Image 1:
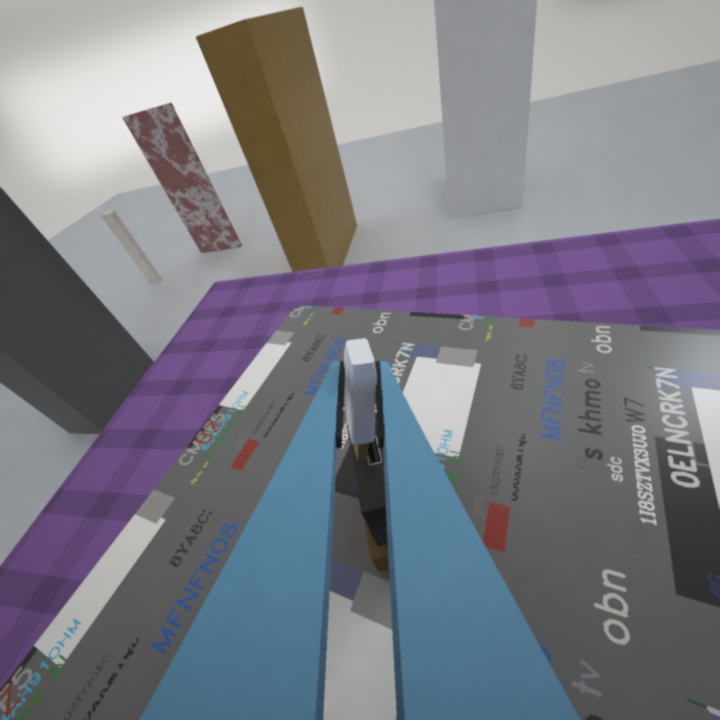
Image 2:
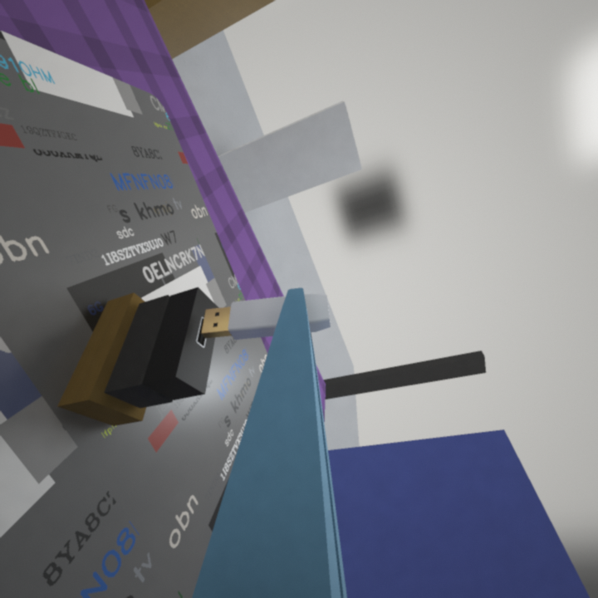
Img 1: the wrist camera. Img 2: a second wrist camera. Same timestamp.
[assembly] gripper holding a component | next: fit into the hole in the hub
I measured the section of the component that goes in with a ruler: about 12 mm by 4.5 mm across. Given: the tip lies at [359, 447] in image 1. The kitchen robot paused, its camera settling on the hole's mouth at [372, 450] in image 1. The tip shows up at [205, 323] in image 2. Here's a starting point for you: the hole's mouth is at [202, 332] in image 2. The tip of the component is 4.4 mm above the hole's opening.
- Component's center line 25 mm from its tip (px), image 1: [359, 407]
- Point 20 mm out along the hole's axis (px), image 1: [362, 422]
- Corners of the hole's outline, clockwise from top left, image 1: [364, 439], [375, 436], [381, 461], [369, 464]
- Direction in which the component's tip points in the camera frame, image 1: [0.00, 0.74, 0.67]
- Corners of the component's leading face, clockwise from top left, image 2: [205, 309], [209, 314], [205, 338], [200, 333]
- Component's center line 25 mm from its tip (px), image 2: [263, 317]
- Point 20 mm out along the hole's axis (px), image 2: [243, 321]
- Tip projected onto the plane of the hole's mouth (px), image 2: [196, 326]
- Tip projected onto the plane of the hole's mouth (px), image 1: [362, 452]

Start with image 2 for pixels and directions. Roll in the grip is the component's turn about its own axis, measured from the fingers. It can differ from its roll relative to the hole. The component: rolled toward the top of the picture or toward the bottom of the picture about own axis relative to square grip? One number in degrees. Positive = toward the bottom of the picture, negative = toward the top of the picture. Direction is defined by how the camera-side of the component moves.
11

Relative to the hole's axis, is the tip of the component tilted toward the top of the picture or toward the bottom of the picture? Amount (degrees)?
9° up

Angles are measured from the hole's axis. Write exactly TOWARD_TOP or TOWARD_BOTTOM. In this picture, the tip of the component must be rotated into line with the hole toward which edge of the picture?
TOWARD_BOTTOM

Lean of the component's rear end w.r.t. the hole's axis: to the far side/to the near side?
Far side

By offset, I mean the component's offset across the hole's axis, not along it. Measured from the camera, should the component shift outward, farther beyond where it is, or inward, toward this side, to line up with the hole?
Outward

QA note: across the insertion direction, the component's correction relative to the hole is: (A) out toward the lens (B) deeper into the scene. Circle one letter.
B
